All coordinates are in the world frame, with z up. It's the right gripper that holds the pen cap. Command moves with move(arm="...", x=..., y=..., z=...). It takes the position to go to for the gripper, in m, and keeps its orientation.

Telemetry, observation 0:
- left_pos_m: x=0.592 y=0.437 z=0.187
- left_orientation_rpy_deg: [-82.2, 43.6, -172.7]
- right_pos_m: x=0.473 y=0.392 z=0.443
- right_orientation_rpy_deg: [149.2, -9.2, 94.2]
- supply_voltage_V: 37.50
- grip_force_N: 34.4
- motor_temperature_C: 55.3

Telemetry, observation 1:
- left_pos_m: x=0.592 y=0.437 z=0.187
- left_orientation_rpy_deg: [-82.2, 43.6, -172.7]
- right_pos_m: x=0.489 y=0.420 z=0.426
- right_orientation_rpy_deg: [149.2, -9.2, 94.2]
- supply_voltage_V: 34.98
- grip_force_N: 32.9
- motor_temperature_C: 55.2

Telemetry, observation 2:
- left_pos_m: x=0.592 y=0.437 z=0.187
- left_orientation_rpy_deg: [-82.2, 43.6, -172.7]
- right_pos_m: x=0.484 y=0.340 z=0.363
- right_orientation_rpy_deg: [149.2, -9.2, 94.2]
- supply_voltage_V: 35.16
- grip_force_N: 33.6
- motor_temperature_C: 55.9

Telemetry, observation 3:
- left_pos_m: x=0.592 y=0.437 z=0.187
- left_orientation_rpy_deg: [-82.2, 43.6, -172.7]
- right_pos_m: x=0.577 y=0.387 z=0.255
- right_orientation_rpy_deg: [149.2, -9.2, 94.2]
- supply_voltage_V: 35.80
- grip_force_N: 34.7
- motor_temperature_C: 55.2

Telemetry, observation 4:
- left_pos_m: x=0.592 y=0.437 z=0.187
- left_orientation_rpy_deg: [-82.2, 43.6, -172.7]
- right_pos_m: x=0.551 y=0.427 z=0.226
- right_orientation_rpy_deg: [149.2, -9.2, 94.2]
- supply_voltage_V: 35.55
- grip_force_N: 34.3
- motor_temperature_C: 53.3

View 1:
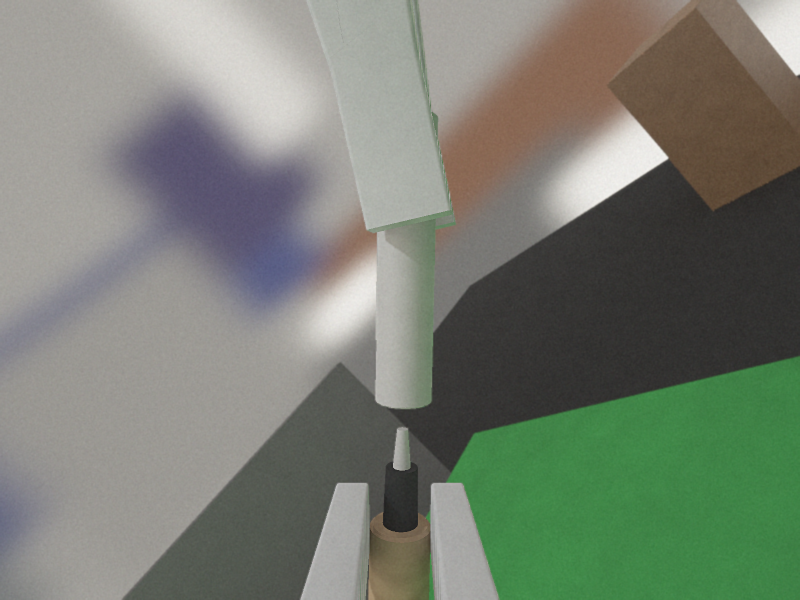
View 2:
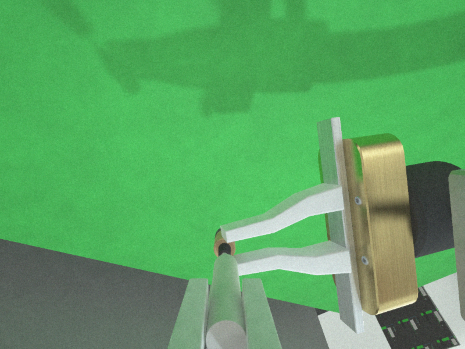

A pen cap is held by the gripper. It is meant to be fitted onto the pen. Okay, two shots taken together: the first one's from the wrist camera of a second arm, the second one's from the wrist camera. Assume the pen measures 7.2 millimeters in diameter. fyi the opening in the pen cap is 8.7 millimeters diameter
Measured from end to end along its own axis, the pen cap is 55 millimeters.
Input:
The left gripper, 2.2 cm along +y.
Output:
move(arm="left", x=0.592, y=0.459, z=0.187)
